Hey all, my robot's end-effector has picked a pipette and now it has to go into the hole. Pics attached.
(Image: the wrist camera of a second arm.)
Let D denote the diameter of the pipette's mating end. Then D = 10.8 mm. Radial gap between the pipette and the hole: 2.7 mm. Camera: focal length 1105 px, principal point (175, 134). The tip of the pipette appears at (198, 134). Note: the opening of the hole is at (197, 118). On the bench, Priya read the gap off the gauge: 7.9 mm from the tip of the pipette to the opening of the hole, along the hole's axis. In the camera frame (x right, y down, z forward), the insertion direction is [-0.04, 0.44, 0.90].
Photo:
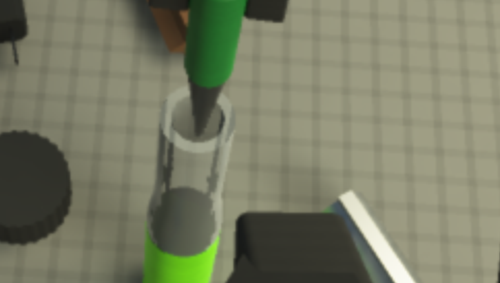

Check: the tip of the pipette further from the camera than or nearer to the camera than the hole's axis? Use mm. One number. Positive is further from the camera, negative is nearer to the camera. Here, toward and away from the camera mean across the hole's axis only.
-9.2
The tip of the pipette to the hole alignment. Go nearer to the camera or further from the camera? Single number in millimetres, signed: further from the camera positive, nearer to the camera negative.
9.2
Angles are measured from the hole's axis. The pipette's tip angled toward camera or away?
away
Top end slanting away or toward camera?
toward
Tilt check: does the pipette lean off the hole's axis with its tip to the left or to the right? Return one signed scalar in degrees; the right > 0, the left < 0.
0
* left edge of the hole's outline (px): (171, 114)
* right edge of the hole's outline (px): (224, 122)
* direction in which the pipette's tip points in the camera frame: [-0.03, 0.34, 0.94]
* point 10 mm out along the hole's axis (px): (199, 102)
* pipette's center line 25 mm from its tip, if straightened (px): (204, 93)
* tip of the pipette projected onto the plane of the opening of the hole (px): (197, 146)
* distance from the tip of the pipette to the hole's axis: 9.2 mm
